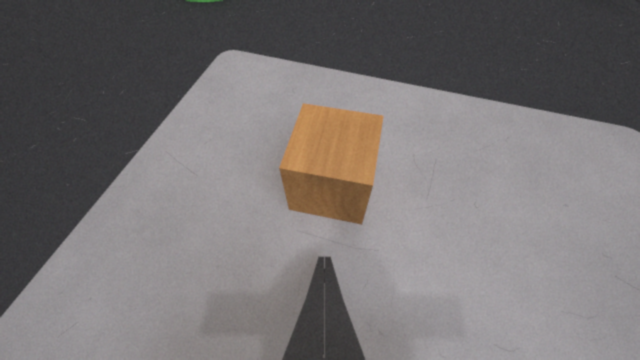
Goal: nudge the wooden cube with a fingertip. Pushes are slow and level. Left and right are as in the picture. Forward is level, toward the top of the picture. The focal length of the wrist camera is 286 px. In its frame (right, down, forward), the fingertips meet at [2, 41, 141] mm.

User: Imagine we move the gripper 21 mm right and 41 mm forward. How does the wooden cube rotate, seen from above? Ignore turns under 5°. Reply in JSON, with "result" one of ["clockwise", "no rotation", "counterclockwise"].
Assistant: {"result": "counterclockwise"}

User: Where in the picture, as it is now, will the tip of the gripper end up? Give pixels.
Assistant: [361, 191]

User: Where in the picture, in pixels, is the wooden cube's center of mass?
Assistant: [333, 165]

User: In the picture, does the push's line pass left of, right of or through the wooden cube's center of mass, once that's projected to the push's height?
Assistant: Right of it

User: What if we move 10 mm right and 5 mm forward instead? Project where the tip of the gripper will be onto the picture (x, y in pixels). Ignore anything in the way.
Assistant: [344, 252]

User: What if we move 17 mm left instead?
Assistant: [289, 263]
